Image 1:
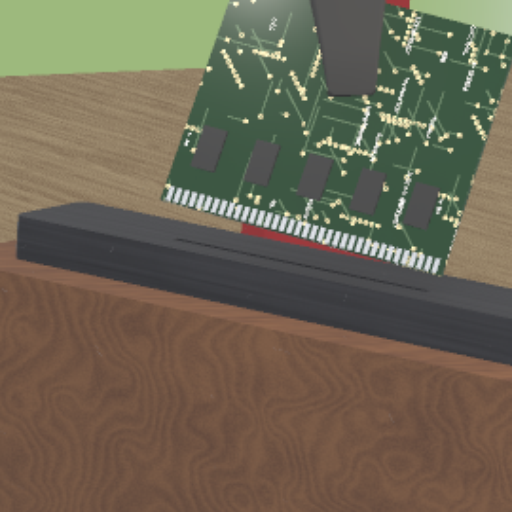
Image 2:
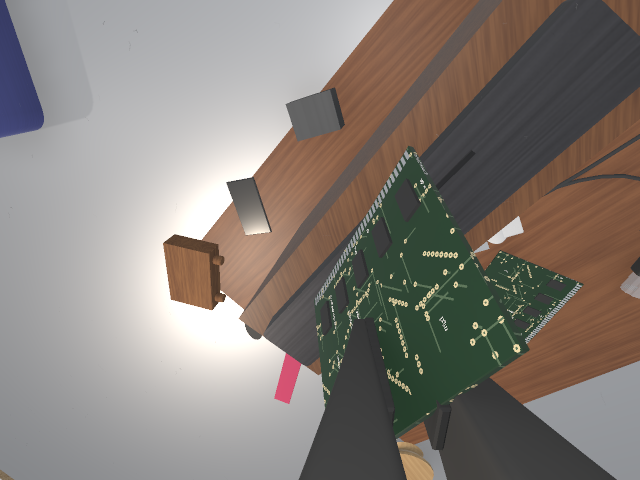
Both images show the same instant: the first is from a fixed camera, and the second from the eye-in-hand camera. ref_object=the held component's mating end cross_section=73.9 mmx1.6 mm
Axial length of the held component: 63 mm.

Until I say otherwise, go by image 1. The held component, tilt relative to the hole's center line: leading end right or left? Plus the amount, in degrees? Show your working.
Leading end at (300, 238)
30 mm back along its center line: (338, 124)
If it were straight, that would be at (308, 117)
The difference has a component of 31.1 px right
At about 4.18 px/mm, that's 31.1 / 4.18 = 7.4 mm
Its rear end leans asin(7.4 / 30) = 14° that way, so its leading end points left
Answer: Left, 14 degrees
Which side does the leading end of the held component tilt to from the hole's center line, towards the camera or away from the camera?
Towards
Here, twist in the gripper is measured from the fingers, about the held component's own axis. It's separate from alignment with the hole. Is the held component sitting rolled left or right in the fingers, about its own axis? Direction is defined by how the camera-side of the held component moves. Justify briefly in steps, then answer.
Across its leading end, its midline runs from (166, 202) to (435, 275)
Square in the fingers, that would run from (157, 191) to (439, 283)
So it's rolled about 22° left
Answer: Left
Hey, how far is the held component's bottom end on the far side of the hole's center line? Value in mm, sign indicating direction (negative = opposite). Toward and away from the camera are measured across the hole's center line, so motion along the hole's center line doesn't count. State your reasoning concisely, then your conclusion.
Image 1: leading end at (300, 238), hole at (299, 264)
Image 2: leading end at (354, 237), hole at (392, 231)
Let g be the gap along the axis, d the offset away from image 1's camera, and s the offset to the right in image 1
s ≈ -0.2 mm
In image 1 it looks 6.4 mm out along the axis: 0.98 g + 0.22 d = 6.4
In image 2 it looks -12.7 mm across the axis (right is positive): 1.0 d - 0.02 s = -12.7
Solving: g = 9.4 mm, d = -12.7 mm
Answer: -12.7
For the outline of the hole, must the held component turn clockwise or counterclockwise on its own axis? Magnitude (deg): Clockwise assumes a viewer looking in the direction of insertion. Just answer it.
Clockwise, 12 degrees
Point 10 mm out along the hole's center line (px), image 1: (301, 225)
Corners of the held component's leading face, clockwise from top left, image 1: (165, 201), (434, 274), (436, 276), (167, 202)
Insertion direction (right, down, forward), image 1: [-0.11, 0.97, 0.21]
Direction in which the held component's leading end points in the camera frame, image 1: [-0.28, 0.94, -0.18]
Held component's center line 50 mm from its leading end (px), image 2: (388, 377)
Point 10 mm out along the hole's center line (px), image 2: (391, 244)
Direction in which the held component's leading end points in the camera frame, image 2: [-0.09, -0.69, 0.72]
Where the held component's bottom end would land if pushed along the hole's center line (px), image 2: (358, 225)
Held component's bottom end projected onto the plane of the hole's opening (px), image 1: (297, 275)
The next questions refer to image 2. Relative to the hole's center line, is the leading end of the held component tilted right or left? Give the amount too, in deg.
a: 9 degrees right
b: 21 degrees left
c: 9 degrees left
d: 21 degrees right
b
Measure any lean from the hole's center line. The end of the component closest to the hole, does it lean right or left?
It leans left.
